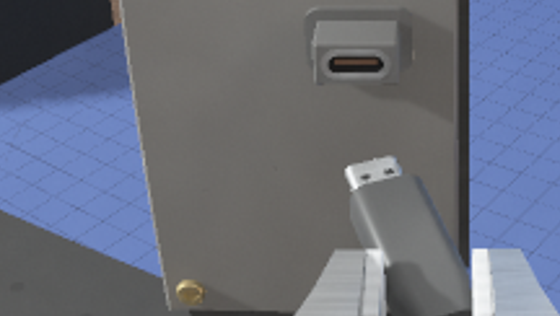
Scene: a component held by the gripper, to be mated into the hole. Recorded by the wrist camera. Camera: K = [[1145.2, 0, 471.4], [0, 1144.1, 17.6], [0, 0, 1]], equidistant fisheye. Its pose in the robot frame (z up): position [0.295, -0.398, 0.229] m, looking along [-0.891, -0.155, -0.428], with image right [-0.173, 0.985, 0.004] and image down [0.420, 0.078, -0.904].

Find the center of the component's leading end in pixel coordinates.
(370, 165)
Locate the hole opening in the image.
(355, 64)
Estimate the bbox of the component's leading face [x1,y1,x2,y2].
[344, 155, 396, 175]
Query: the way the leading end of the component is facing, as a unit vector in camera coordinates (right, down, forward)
[-0.37, -0.58, 0.73]
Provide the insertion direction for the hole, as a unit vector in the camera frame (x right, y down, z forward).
[-0.03, -0.43, 0.90]
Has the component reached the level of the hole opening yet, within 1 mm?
no
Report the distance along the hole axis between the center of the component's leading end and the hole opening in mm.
12 mm
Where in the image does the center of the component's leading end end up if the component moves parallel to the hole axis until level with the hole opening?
(374, 125)
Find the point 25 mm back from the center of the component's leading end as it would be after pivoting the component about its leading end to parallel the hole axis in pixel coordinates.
(361, 266)
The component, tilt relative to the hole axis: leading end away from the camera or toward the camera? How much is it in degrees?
toward, 10 degrees
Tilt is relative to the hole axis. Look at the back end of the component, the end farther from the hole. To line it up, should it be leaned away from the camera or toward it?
Toward it
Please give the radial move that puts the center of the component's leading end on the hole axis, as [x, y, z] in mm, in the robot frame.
[0.5, -2.4, 11.2]
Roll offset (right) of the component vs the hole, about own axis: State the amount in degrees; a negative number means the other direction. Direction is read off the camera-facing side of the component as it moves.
0
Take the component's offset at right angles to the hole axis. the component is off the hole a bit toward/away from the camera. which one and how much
away, 11 mm
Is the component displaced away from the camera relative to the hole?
Yes
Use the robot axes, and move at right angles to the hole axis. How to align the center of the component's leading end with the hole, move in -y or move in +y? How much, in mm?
-y, 2 mm
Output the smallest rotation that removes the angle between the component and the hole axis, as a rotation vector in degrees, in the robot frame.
[3, -12, -20]
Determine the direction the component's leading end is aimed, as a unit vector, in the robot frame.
[-0.83, -0.52, 0.21]
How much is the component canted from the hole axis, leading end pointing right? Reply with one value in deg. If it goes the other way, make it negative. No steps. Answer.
-22
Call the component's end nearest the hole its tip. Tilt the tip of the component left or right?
Right
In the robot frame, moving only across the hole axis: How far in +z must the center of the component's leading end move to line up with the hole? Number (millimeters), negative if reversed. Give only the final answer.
11
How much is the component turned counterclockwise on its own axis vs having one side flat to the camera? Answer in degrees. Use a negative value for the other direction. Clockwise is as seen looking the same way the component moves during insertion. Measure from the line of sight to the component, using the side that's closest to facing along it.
-16
